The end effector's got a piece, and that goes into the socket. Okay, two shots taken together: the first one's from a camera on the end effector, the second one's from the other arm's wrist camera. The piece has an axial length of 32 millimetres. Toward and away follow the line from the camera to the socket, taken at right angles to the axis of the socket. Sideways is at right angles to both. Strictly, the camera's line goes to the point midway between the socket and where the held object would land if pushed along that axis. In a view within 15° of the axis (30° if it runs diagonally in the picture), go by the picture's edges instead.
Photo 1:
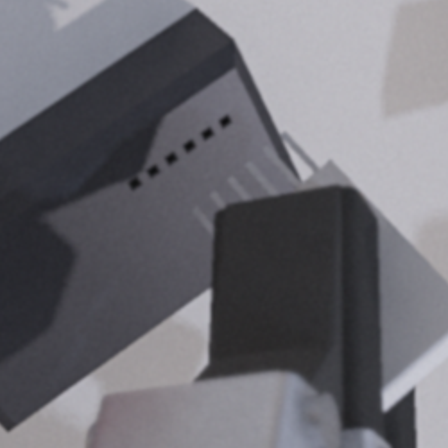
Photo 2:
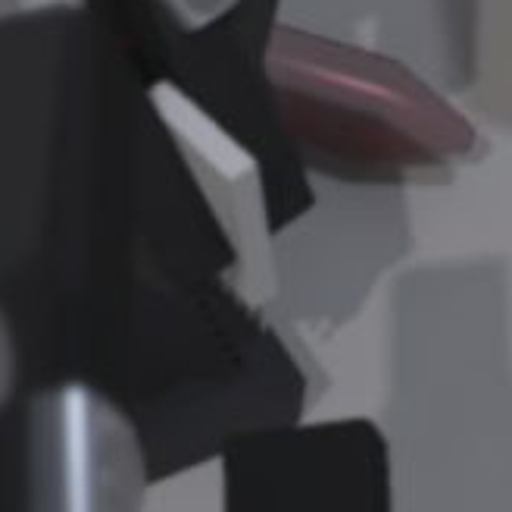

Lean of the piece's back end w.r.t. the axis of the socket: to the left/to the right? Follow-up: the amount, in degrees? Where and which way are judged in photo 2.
left, 9.5°
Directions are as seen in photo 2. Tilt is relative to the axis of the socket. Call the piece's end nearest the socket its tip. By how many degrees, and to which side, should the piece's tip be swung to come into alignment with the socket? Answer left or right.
9.5 degrees, left
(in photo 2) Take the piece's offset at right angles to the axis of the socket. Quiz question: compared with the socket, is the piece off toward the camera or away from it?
Toward it
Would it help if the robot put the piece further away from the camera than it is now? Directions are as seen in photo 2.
Yes
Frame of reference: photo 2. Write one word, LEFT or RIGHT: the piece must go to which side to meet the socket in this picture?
LEFT
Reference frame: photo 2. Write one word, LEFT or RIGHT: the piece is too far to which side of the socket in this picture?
RIGHT
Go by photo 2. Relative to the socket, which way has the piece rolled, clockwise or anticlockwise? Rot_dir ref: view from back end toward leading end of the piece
anticlockwise
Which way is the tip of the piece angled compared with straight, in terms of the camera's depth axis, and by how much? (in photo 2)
Away from the camera, 5.2°
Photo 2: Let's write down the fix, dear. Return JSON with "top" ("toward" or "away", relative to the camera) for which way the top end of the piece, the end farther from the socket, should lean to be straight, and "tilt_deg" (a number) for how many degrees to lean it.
{"top": "away", "tilt_deg": 5.2}
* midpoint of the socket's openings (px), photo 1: [180, 152]
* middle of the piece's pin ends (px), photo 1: [239, 172]
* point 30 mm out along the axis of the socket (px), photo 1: [312, 294]
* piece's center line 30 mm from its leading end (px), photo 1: [401, 358]
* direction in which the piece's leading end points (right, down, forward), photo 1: [-0.55, -0.65, 0.52]
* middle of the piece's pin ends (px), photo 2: [232, 297]
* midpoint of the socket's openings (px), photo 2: [215, 324]
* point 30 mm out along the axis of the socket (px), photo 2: [226, 163]
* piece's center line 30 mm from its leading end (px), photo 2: [199, 141]
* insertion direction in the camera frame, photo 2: [-0.03, 0.60, 0.80]
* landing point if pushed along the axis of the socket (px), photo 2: [228, 341]
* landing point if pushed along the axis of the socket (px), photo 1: [203, 134]
